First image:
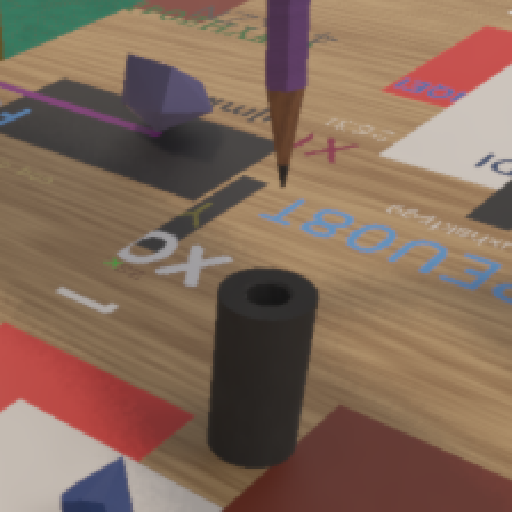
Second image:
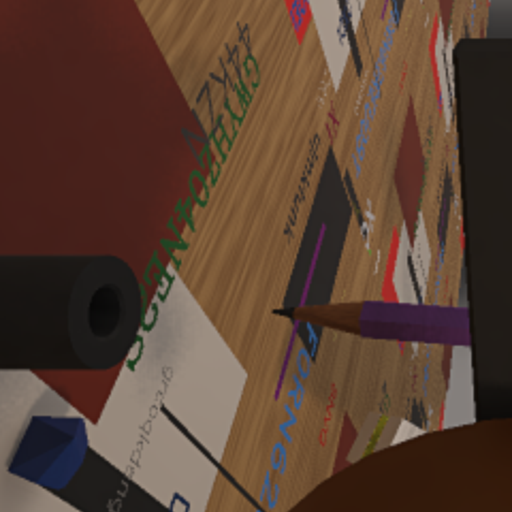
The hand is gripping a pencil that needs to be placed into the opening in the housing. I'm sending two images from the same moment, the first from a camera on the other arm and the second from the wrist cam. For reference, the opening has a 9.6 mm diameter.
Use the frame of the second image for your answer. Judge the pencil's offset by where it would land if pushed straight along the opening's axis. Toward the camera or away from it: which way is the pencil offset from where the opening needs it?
Away
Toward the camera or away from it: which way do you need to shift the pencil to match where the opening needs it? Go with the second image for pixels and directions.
Toward
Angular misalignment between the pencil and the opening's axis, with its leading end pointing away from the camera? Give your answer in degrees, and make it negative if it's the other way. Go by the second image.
4.8
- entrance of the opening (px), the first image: (267, 292)
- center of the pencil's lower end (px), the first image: (282, 187)
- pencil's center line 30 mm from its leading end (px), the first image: (287, 23)
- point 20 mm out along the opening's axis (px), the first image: (277, 208)
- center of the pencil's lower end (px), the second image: (273, 311)
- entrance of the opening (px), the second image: (107, 312)
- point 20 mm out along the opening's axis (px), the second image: (213, 312)
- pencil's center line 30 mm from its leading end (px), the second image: (419, 322)
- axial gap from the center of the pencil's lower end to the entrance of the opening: 28.4 mm
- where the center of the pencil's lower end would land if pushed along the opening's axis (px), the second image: (131, 311)
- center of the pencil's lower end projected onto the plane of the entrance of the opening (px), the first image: (268, 311)
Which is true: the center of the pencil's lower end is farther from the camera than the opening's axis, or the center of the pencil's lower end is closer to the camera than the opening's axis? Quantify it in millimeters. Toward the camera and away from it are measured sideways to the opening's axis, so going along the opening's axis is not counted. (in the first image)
closer, 7.5 mm
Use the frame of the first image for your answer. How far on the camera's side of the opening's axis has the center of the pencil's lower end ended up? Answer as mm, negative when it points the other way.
7.5
